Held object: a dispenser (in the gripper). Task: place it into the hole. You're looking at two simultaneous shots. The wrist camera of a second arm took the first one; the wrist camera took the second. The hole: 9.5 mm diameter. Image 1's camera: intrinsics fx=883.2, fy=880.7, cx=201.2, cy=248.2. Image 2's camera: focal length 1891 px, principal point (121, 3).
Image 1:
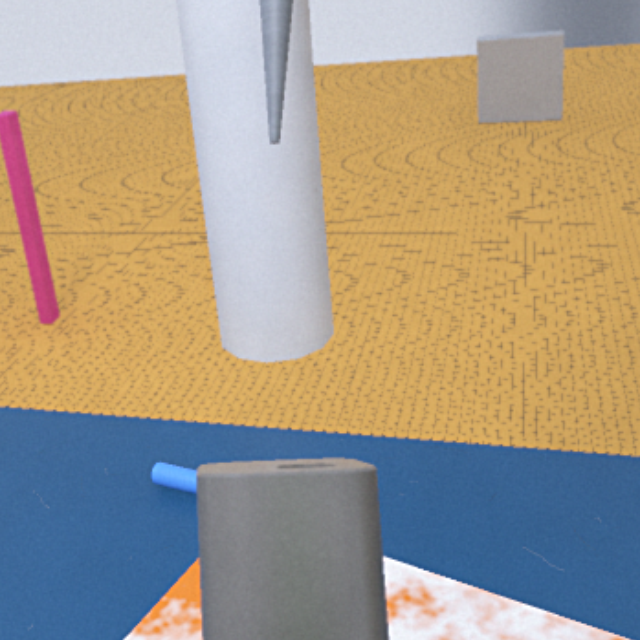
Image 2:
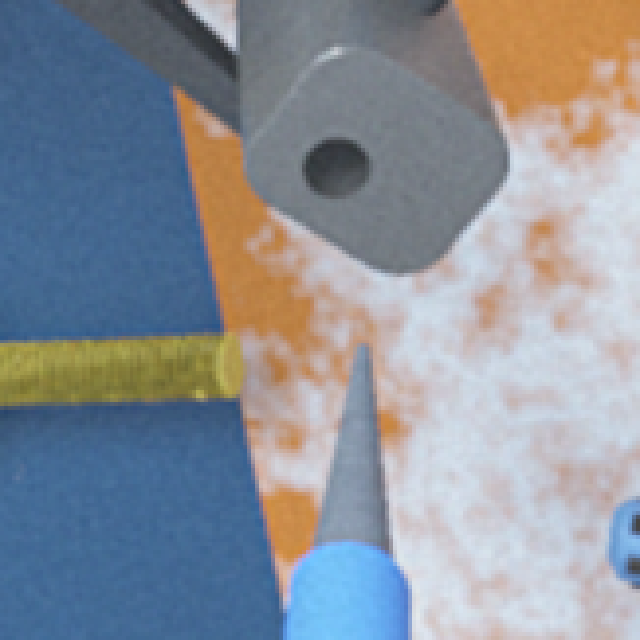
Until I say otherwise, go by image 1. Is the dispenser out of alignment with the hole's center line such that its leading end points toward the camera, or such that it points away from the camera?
Away

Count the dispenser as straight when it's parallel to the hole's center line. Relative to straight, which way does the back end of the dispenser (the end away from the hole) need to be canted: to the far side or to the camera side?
Far side

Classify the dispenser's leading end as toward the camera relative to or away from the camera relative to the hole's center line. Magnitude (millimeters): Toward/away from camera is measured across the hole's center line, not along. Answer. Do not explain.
Toward, 2.9 mm

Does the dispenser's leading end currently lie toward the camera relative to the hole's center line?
Yes

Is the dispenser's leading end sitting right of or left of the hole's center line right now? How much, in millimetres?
Left, 1.9 mm

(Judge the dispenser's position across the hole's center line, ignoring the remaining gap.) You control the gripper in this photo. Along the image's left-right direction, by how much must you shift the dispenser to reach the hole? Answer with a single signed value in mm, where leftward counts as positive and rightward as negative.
-1.9 mm
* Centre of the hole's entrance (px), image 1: (305, 466)
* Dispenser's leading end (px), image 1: (274, 142)
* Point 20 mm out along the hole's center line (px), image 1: (298, 340)
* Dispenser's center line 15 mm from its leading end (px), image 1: (275, 55)
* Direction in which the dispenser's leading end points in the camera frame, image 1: [-0.02, 1.00, -0.09]
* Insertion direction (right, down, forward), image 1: [0.04, 0.98, -0.18]
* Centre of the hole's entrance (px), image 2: (337, 168)
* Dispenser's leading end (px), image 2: (363, 350)
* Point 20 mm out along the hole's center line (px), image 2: (348, 237)
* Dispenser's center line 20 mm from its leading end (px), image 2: (358, 452)
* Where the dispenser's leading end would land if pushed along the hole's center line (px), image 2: (330, 147)
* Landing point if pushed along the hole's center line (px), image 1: (293, 467)
